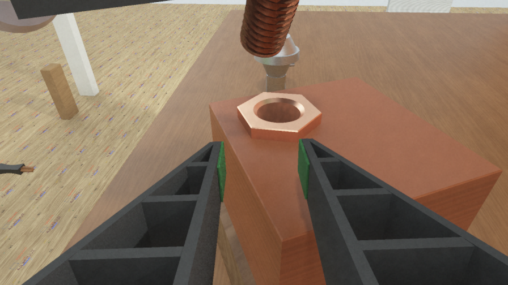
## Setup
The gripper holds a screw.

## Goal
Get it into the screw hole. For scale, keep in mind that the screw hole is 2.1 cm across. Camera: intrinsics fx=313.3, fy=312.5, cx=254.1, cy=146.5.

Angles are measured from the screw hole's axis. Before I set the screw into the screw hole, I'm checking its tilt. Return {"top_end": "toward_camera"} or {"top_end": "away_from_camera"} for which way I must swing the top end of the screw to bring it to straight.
{"top_end": "away_from_camera"}
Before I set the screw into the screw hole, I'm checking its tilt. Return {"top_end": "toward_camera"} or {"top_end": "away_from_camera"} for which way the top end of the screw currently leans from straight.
{"top_end": "toward_camera"}
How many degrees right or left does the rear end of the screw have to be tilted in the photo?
12° left.
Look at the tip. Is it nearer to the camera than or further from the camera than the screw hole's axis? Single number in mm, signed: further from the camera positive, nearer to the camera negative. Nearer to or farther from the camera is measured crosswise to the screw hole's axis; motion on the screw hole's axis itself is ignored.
6.3
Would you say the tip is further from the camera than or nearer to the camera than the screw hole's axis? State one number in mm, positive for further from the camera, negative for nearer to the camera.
6.3
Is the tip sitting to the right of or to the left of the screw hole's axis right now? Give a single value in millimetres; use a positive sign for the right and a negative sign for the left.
-8.6
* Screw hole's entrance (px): (278, 109)
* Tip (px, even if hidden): (261, 41)
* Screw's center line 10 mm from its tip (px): (266, 23)
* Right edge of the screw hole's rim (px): (300, 109)
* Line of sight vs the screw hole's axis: 61°
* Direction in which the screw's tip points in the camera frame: [-0.18, 0.41, 0.89]
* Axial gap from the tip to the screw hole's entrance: 30.4 mm
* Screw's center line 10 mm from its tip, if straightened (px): (261, 17)
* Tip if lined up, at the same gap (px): (281, 46)
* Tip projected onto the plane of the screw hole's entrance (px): (261, 103)
